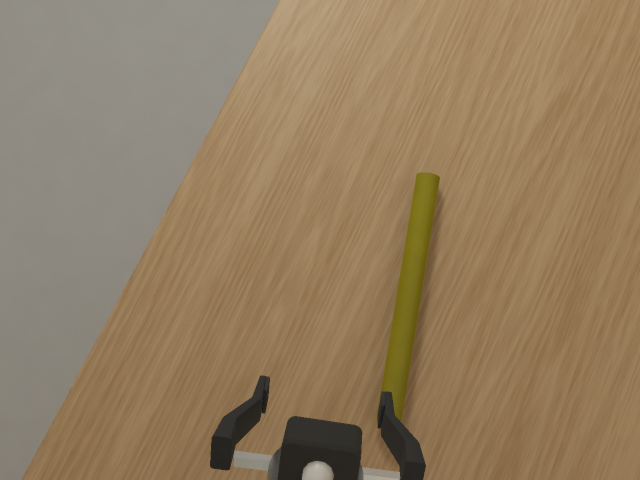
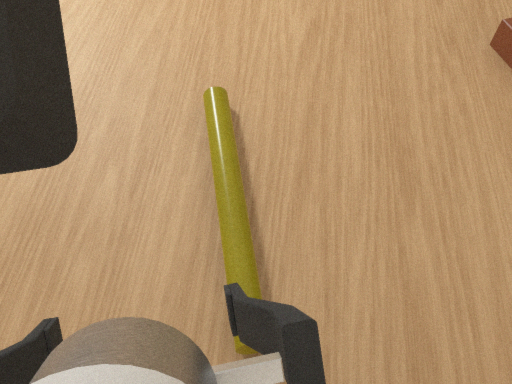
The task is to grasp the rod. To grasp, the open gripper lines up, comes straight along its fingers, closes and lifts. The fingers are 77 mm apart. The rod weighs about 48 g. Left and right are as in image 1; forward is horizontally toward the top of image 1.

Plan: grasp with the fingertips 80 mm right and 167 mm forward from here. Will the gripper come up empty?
Yes
